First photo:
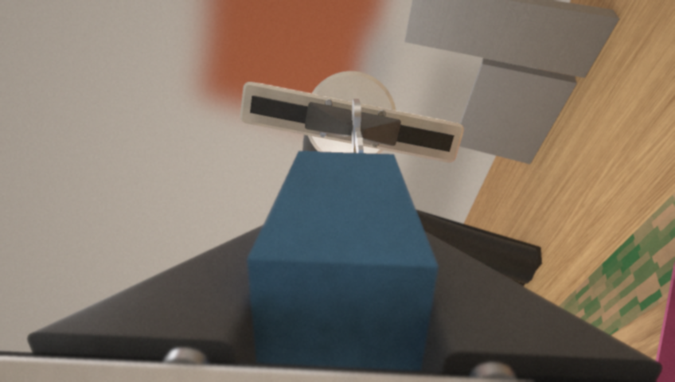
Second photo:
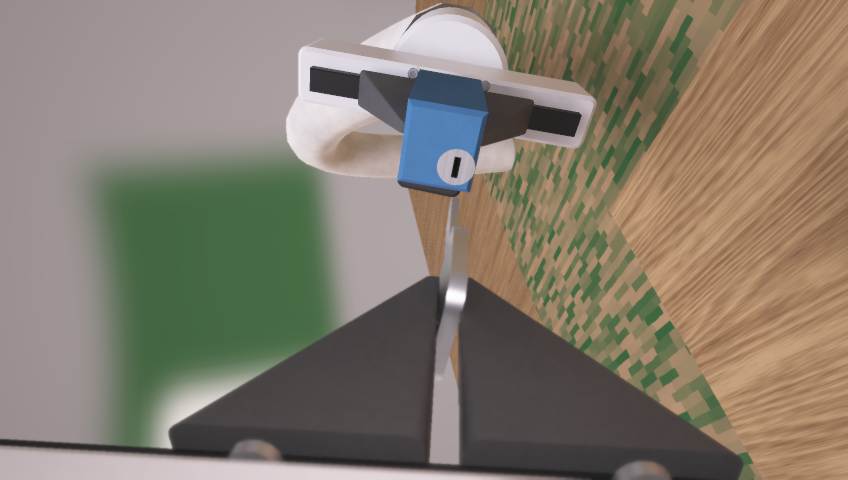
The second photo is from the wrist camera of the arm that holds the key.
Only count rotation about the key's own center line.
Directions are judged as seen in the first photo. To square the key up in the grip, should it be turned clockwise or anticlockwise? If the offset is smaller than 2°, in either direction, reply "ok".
Clockwise
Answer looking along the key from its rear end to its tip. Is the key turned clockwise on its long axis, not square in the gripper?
Yes
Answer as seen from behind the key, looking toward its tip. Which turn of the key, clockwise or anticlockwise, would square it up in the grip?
Anticlockwise
